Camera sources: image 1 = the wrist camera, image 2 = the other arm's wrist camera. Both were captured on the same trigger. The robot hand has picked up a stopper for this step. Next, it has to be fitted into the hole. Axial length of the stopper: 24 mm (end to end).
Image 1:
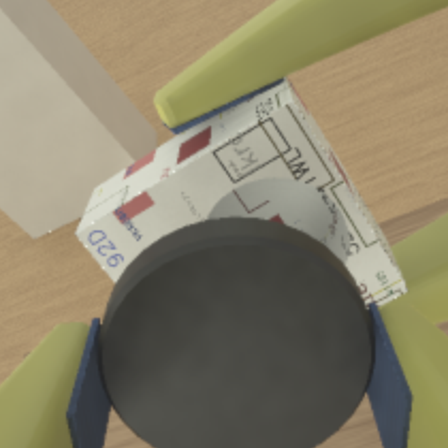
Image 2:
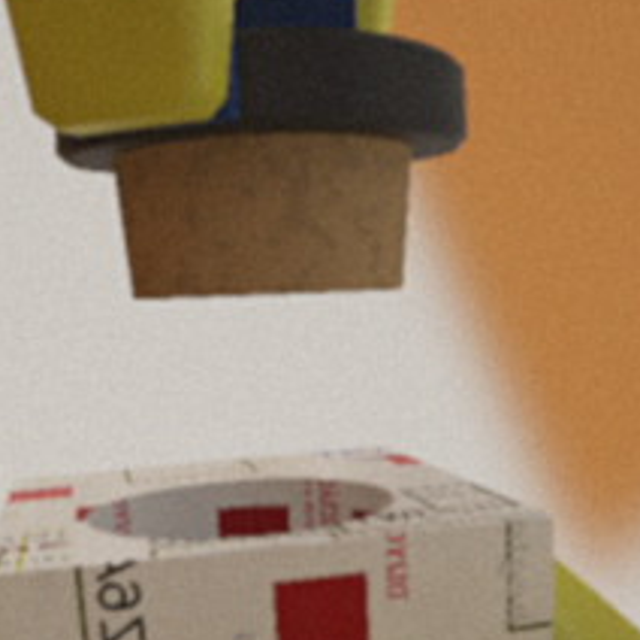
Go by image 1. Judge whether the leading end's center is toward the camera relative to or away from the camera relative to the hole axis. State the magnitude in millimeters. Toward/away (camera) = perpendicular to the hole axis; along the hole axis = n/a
Toward, 1.8 mm
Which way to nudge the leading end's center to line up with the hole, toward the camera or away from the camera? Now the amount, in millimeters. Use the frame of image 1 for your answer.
Away, 1.8 mm
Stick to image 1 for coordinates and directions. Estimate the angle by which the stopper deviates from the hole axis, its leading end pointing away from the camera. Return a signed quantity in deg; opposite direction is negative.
2.2
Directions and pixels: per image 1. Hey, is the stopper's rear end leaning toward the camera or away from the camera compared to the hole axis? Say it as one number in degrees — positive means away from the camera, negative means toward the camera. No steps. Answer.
-2.2
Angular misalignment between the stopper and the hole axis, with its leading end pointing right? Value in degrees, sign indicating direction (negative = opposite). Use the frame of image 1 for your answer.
-1.4
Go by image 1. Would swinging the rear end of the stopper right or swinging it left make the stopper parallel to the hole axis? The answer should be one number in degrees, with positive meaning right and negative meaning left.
-1.4
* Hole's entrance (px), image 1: (274, 248)
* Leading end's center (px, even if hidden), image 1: (233, 295)
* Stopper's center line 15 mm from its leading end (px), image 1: (235, 337)
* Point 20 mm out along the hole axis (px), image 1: (280, 295)
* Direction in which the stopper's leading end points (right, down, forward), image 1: [0.00, -0.45, 0.89]
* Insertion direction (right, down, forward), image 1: [0.02, -0.49, 0.87]
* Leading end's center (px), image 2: (268, 293)
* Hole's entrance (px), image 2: (239, 504)
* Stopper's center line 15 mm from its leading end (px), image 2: (262, 155)
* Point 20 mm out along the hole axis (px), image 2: (225, 310)
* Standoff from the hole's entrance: 21.6 mm
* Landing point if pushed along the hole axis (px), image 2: (281, 489)
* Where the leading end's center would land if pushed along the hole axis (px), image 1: (232, 243)
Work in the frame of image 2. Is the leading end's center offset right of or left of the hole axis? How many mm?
Right, 4.6 mm
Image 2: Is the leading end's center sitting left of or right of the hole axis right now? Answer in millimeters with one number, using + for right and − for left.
4.6
